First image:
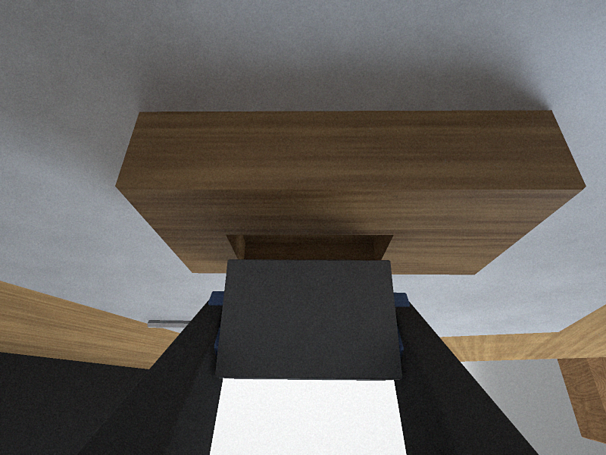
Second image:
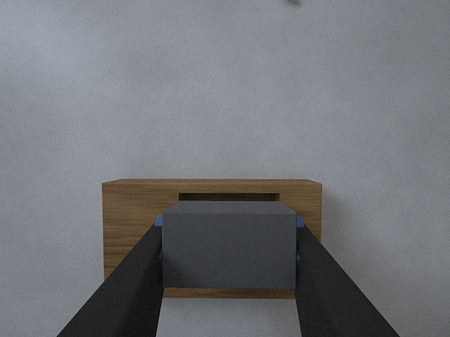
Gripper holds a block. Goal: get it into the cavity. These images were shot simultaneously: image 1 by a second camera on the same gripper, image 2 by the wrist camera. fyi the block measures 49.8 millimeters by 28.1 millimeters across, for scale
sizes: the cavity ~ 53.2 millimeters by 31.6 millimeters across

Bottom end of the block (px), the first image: (308, 272)
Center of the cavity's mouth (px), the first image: (309, 254)
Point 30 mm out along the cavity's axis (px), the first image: (308, 341)
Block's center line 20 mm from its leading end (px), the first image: (308, 333)
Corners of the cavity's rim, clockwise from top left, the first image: (225, 234), (393, 235), (376, 270), (242, 269)
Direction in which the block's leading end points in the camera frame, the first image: [0.01, -0.91, 0.42]
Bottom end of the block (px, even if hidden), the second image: (229, 228)
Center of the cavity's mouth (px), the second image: (228, 222)
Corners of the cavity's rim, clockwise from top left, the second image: (178, 192), (279, 193), (278, 252), (179, 251)
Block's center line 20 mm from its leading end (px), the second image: (229, 240)
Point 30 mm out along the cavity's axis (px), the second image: (228, 241)
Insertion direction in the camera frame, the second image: [0.02, -0.05, 1.00]
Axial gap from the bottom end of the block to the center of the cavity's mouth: 7.5 mm
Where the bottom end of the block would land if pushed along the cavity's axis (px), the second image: (229, 224)
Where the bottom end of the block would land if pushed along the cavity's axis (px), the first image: (308, 252)
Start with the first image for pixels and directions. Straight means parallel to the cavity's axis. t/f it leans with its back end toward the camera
false
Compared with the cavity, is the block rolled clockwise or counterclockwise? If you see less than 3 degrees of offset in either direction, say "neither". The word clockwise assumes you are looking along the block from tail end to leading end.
neither
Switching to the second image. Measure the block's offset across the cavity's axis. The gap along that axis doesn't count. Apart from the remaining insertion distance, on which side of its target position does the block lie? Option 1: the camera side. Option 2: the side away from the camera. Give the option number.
2
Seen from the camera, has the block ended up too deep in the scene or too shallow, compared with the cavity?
Too deep
